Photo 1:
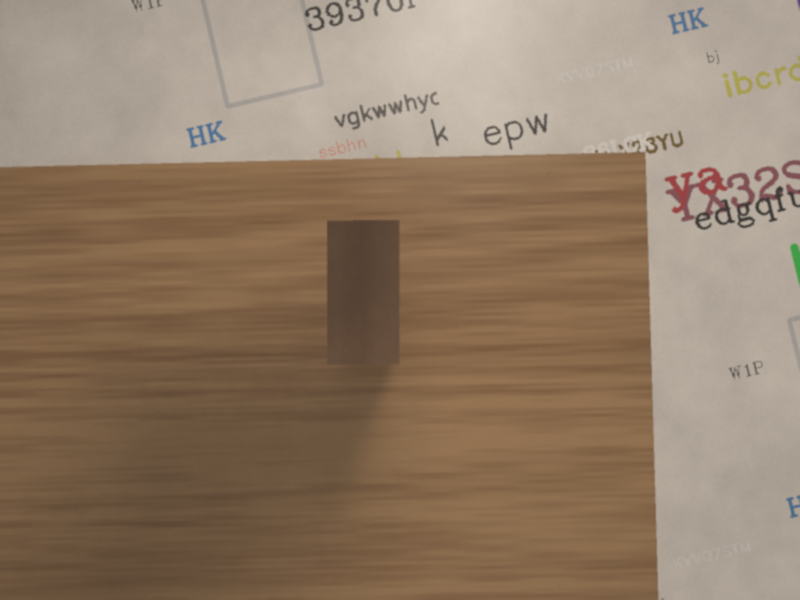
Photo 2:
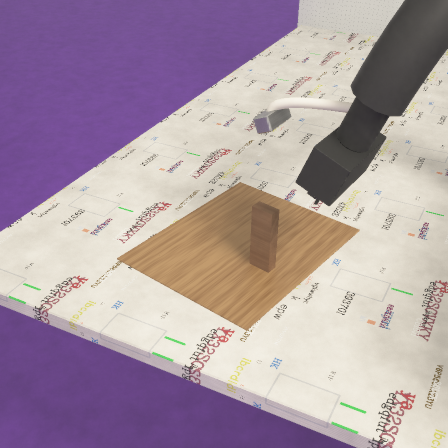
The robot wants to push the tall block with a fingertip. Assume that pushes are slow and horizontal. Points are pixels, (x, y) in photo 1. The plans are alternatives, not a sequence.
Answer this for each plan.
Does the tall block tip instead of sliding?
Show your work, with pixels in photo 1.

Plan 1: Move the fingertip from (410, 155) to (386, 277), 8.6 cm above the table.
Center of mass: (374, 296)
The push is 8.6 cm up, and the edge of the base is 2.1 cm past the center of mass.
Tipping takes table friction over about 0.2, and most tables have more.
Answer: Yes

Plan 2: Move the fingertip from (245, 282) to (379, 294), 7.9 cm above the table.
Center of mass: (374, 296)
The push is 7.9 cm up, and the edge of the base is 1.0 cm past the center of mass.
Tipping takes table friction over about 0.1, and most tables have more.
Answer: Yes
